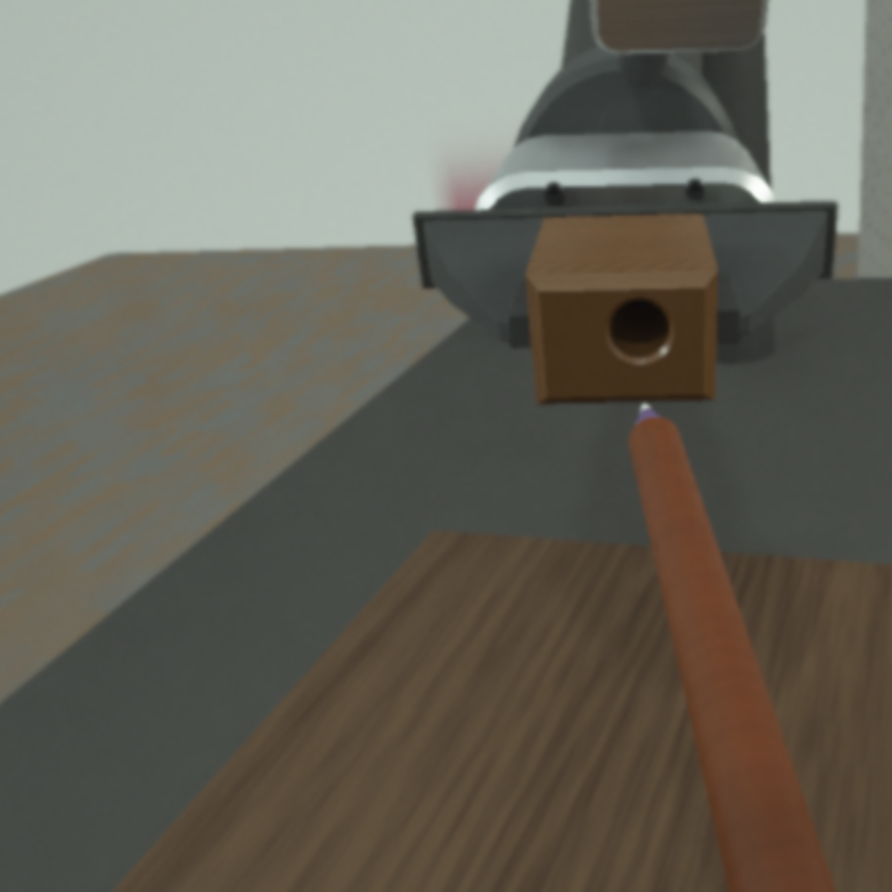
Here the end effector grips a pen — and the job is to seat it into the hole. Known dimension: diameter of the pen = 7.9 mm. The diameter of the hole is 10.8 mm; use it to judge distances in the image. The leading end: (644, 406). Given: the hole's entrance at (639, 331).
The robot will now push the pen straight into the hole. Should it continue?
No. Tilt the pen's back end 6 degrees left, pivoting on its leading end. Move the pen 6.6 mm closer to the camera. Then slide it straight in.
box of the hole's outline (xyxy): [609, 301, 669, 359]
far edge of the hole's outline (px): (640, 360)
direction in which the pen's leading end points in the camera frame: [-0.10, -0.49, 0.87]
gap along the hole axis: 17.9 mm
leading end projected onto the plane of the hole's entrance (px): (643, 366)
